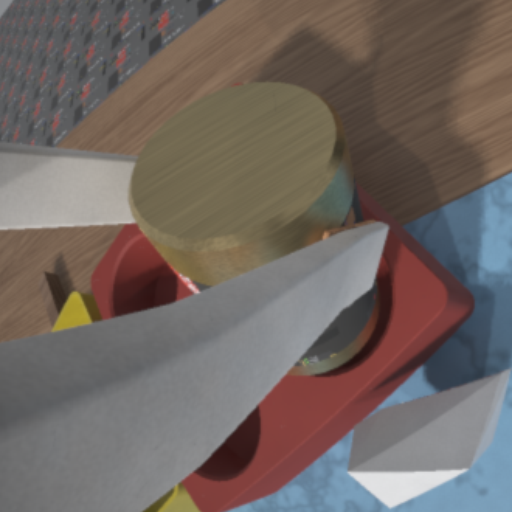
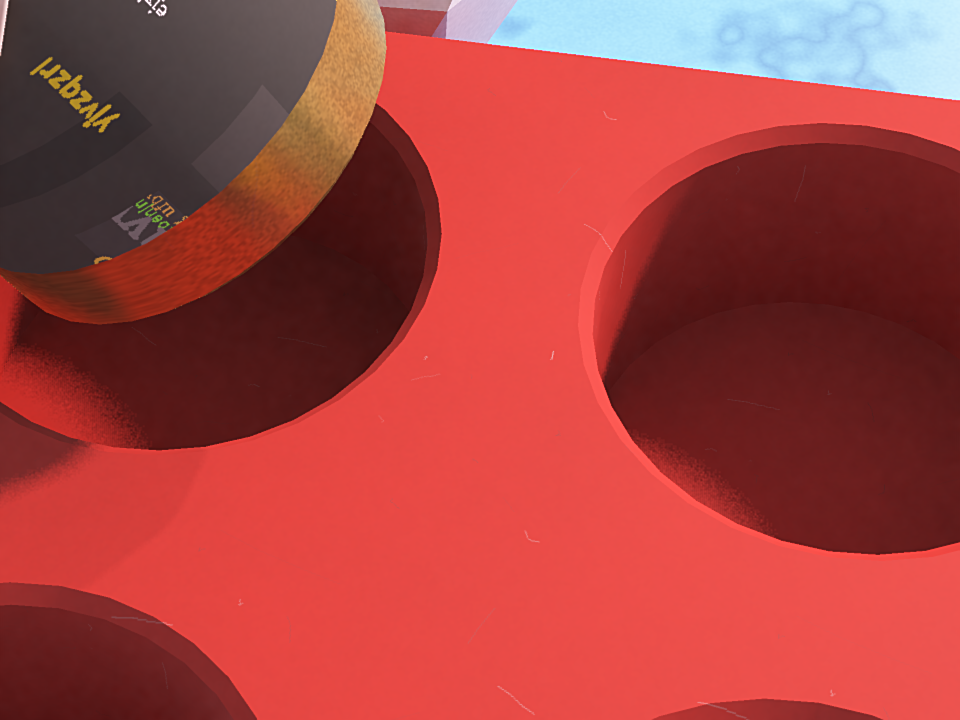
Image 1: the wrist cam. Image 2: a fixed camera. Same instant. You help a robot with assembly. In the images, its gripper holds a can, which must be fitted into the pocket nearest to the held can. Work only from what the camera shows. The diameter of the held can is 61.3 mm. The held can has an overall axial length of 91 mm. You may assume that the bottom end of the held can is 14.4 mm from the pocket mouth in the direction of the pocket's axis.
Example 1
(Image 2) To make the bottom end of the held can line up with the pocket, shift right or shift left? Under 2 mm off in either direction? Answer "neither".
Left

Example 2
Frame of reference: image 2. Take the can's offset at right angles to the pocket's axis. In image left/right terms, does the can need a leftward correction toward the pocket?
Yes

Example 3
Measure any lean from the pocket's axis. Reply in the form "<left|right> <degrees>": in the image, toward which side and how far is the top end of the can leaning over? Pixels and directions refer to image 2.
left 27

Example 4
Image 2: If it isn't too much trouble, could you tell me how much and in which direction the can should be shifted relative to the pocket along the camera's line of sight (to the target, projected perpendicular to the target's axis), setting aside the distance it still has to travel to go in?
4 mm toward the camera

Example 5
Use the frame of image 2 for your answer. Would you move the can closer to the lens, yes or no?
Yes
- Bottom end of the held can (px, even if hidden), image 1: (306, 307)
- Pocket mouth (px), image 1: (319, 296)
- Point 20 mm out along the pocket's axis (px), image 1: (294, 292)
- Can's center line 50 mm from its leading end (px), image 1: (271, 239)
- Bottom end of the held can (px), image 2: (194, 136)
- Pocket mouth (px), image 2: (180, 235)
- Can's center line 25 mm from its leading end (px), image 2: (79, 16)
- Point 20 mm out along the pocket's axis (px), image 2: (159, 137)
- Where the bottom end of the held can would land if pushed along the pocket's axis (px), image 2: (208, 206)
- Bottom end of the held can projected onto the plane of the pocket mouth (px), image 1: (323, 309)

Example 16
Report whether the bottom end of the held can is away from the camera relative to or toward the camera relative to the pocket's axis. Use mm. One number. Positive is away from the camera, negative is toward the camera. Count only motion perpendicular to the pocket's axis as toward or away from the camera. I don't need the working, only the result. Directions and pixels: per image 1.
-3
